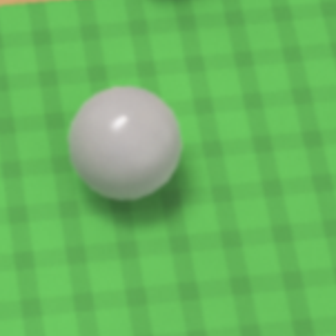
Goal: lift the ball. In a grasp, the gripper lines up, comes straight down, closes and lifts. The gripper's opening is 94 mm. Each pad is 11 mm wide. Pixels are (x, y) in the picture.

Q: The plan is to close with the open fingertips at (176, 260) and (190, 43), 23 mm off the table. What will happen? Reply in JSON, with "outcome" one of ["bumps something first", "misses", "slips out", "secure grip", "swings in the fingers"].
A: {"outcome": "slips out"}
